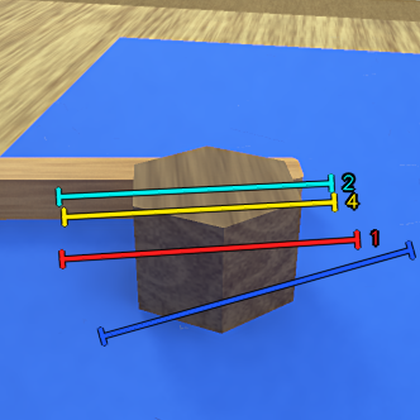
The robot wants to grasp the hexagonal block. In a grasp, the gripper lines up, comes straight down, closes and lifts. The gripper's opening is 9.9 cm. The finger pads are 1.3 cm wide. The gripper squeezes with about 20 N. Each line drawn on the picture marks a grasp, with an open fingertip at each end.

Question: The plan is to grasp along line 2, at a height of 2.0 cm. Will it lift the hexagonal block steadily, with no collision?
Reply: No
